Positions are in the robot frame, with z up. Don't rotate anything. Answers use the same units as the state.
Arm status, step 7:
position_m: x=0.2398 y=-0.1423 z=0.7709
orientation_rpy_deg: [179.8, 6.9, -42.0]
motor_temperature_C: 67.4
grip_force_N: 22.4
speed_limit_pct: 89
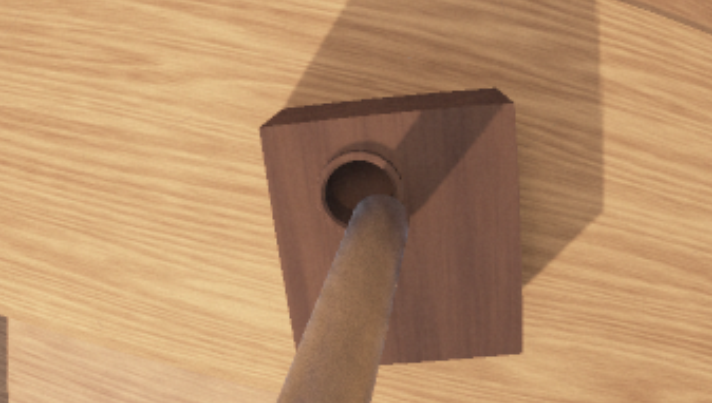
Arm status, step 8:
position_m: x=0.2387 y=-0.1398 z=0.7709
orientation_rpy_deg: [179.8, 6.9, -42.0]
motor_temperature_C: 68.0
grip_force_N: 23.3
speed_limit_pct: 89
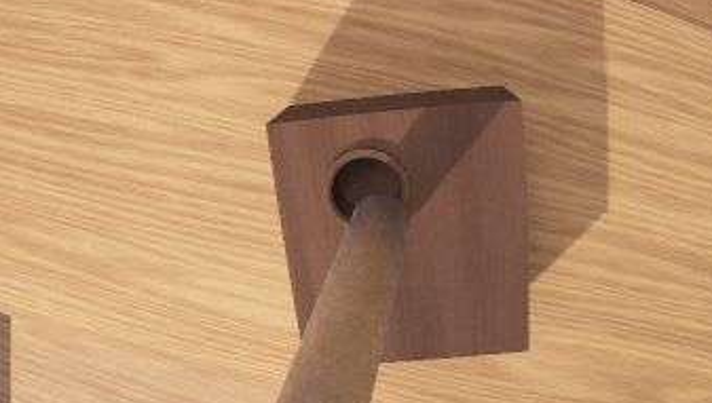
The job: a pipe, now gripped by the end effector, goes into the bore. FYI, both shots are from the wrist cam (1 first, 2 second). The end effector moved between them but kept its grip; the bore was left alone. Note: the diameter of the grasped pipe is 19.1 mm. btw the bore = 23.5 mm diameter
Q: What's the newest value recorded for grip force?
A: 23.3 N
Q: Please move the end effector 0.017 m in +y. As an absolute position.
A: x=0.2387 y=-0.1228 z=0.7709
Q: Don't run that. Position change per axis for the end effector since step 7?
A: x=-0.0011 y=0.0025 z=0.0000
